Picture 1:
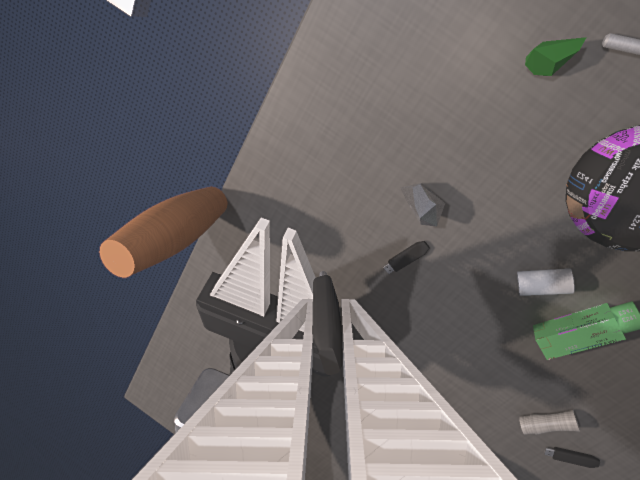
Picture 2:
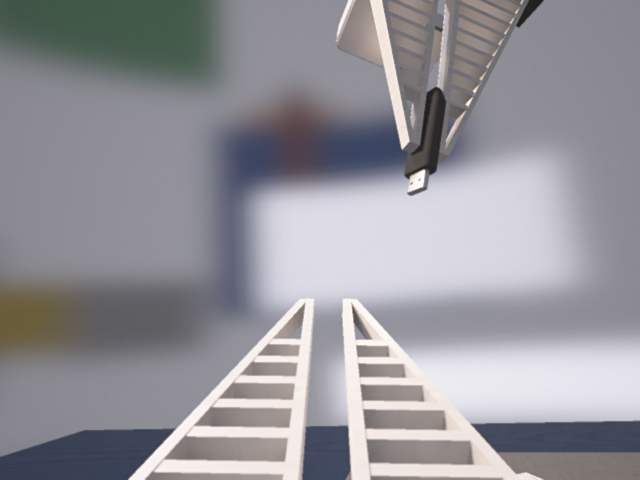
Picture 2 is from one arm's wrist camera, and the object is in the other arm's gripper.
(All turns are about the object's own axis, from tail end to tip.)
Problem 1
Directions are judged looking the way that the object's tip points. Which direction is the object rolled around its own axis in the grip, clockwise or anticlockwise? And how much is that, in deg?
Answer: anticlockwise, 17 deg
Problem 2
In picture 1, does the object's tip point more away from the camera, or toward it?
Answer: away
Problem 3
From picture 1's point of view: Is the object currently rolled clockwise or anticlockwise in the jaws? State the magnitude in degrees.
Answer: anticlockwise, 17 deg
